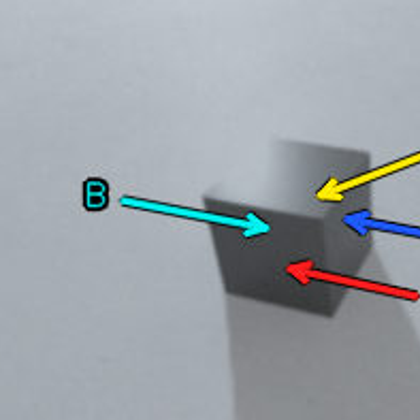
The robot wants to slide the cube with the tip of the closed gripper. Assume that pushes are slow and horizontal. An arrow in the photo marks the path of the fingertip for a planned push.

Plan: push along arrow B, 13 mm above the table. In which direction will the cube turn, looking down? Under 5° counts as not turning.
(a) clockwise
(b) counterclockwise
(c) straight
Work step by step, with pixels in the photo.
The push goes from (123, 200) to (264, 227).
In the photo, it goes mostly right.
The center of mass is at (296, 223). Projected to the push's height, it's at (298, 235).
The push's line passes through the center of mass.
Pushing right, through the center of mass, slides it with almost no turn.
Answer: c
